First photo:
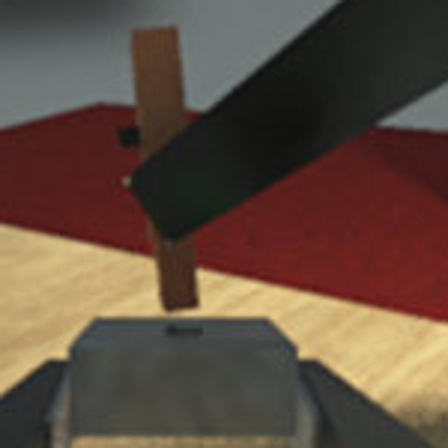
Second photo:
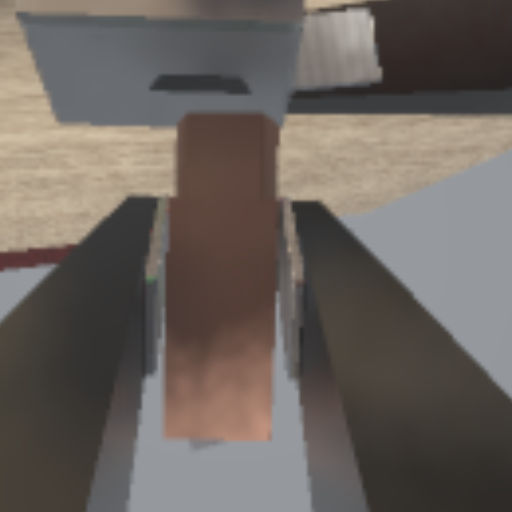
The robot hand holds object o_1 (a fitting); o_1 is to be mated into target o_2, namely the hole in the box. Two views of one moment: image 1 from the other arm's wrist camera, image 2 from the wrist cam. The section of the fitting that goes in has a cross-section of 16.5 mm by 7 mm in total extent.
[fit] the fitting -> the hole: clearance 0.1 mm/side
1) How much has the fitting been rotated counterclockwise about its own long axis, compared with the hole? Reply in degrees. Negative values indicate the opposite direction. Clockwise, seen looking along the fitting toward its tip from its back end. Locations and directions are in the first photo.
+4
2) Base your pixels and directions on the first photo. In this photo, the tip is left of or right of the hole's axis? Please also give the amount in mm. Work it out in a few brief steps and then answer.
Tip at (179, 307), hole at (184, 331)
Gap along the axis ≈ 5.2 mm
Pushed straight in, it lands at (179, 333)
Its miss has a component of 4.2 px left
Scale that way ≈ 4.99 px/mm
Offset = 4.2 / 4.99 = 0.8 mm
Final answer: left, 0.8 mm
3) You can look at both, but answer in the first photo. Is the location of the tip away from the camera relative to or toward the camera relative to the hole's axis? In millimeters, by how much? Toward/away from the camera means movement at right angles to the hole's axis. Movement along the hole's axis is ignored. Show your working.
The first photo: tip at (179, 307), hole at (184, 331)
The second photo: tip at (226, 117), hole at (200, 84)
Let g be the gap along the axis, d the offset away from the first photo's camera, and s the offset to the right in the first photo
s ≈ -0.8 mm
In the first photo it looks 4.5 mm out along the axis: 0.99 g + 0.13 d = 4.5
In the second photo it looks 4.4 mm across the axis (right is positive): -1.0 d - 0.01 s = 4.4
Solving: g = 5.1 mm, d = -4.4 mm
Final answer: toward, 4.4 mm
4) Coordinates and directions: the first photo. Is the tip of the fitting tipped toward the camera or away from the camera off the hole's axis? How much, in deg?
0°
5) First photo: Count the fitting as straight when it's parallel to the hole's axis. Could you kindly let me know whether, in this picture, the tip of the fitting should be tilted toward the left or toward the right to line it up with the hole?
The tip should be tilted toward the left.
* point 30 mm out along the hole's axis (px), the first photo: (184, 178)
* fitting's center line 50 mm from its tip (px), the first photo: (152, 38)
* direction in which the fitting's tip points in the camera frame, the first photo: [0.10, 0.97, 0.20]
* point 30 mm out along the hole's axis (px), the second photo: (193, 268)
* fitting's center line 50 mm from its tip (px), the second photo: (218, 437)
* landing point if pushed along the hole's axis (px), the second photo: (227, 87)
